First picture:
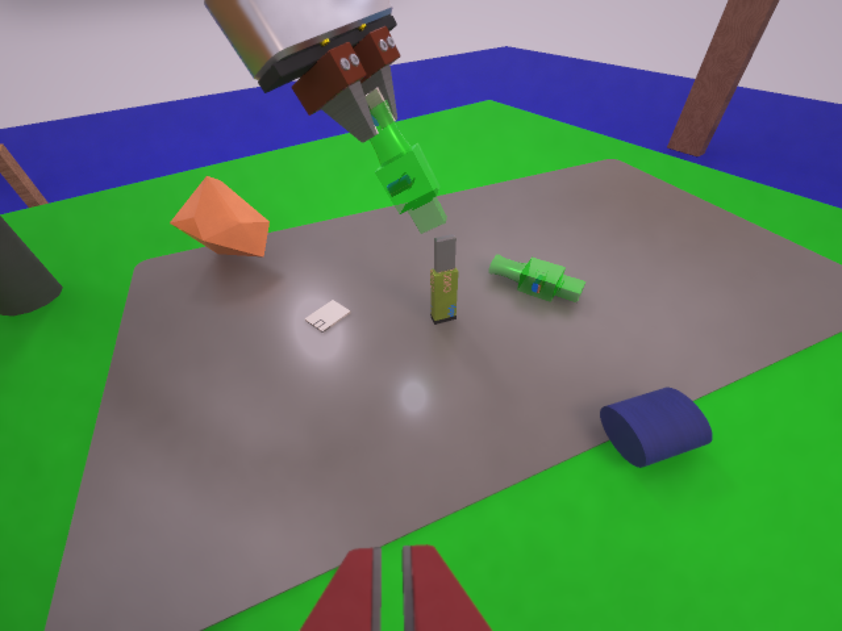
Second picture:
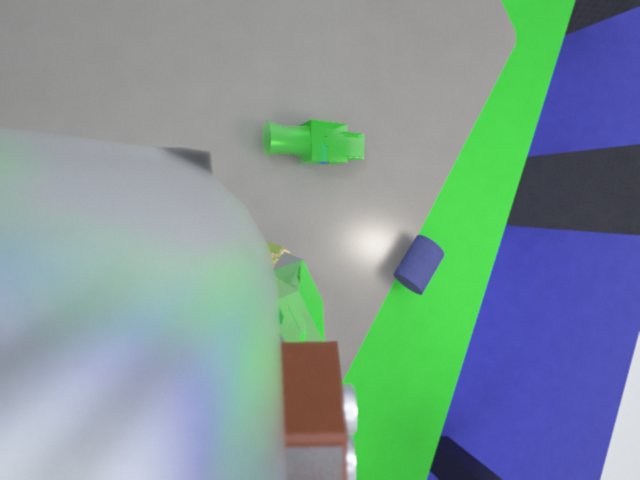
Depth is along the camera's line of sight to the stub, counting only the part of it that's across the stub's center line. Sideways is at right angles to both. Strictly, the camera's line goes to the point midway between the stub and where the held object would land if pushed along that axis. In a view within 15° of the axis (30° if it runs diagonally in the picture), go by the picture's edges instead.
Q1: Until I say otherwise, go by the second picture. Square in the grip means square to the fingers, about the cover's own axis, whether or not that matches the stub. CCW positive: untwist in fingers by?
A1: -23°

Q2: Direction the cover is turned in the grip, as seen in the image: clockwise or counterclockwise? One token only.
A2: counterclockwise

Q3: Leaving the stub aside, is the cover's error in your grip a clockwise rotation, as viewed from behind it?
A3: No

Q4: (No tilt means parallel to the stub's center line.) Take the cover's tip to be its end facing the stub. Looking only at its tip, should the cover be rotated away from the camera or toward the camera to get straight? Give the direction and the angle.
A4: Toward the camera, 22°

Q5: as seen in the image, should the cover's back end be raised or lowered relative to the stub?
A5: it should be raised.

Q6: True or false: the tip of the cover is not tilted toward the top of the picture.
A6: False

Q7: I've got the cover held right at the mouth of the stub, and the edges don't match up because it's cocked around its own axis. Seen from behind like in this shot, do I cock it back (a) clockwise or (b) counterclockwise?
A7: b

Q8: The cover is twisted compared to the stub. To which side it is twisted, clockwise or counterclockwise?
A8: Clockwise

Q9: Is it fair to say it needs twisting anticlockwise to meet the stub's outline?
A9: Yes

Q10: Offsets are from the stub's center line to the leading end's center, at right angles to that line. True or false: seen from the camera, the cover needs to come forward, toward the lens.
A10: False
